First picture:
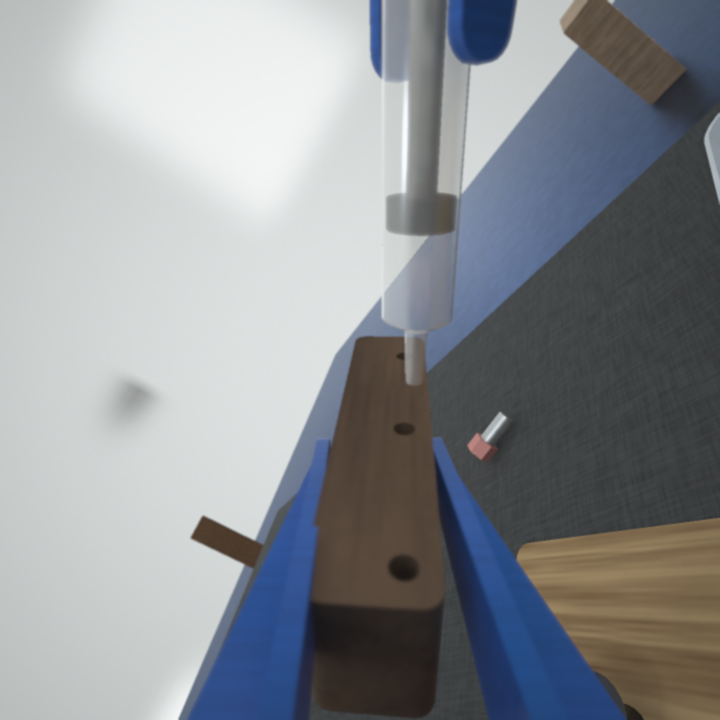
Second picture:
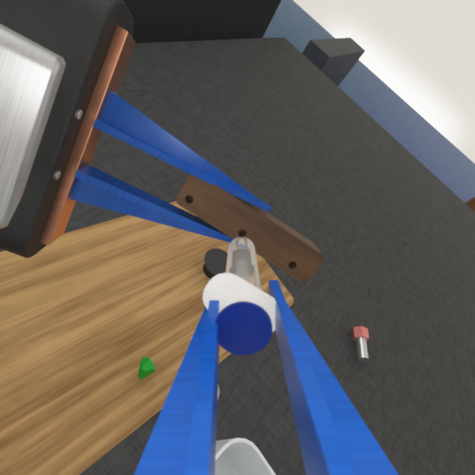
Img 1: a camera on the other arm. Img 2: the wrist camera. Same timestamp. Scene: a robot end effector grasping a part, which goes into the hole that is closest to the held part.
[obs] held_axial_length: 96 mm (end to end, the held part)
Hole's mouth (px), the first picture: [404, 428]
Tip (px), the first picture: [414, 381]
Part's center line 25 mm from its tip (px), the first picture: [418, 274]
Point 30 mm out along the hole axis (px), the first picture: [407, 311]
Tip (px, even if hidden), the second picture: [241, 241]
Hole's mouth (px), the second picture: [242, 233]
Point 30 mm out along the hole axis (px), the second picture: [242, 247]
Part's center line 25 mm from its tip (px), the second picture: [241, 255]
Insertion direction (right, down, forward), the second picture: [0.01, -0.27, 0.96]
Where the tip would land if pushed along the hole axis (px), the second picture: [241, 236]
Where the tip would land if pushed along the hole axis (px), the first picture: [412, 427]
